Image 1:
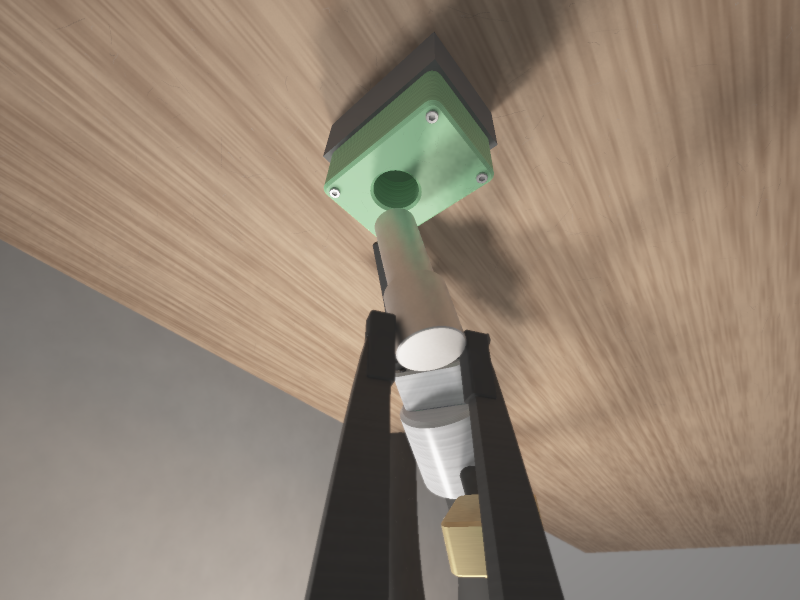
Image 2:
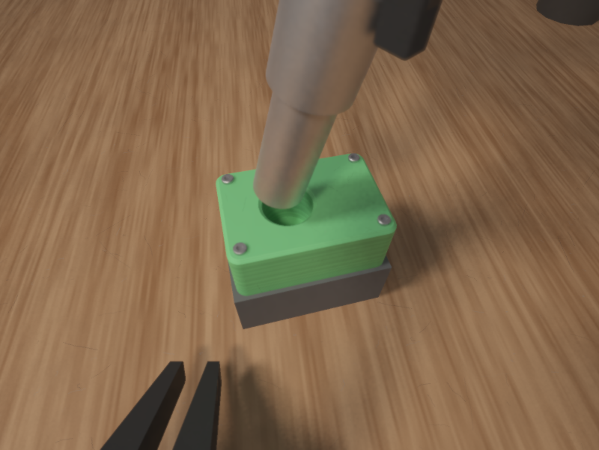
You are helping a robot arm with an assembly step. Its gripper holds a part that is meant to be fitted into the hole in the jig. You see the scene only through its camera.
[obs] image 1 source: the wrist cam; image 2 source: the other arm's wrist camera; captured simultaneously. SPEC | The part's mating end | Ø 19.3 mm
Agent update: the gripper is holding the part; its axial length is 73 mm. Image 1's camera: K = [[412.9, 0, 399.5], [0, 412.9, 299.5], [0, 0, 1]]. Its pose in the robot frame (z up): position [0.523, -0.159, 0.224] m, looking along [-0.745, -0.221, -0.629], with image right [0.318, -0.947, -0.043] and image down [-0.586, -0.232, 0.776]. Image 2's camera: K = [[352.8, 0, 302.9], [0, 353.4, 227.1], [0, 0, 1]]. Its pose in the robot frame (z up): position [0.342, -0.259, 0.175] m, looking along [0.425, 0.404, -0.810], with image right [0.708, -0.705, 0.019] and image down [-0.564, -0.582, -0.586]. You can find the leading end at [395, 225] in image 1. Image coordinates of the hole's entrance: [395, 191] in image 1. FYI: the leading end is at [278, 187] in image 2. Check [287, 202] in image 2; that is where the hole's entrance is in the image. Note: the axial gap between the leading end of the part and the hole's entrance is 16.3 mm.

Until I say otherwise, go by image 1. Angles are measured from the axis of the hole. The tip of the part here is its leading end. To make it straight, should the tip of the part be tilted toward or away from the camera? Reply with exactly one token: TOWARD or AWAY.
TOWARD
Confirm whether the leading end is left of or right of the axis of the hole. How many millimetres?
right, 1 mm
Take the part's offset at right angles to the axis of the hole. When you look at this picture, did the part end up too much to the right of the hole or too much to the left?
right
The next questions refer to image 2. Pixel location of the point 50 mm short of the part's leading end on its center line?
[317, 65]
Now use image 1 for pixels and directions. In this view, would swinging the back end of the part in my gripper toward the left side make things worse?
No
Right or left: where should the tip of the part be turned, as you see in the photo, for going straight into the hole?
right
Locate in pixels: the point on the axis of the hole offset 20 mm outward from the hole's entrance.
[393, 219]
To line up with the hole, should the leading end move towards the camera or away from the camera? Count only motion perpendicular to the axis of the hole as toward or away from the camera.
towards
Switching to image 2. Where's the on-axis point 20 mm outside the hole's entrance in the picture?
[286, 168]
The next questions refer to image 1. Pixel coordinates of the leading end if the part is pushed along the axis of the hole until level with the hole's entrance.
[396, 203]
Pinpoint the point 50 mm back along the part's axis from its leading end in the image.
[418, 303]
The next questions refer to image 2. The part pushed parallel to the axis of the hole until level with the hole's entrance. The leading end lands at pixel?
[280, 214]
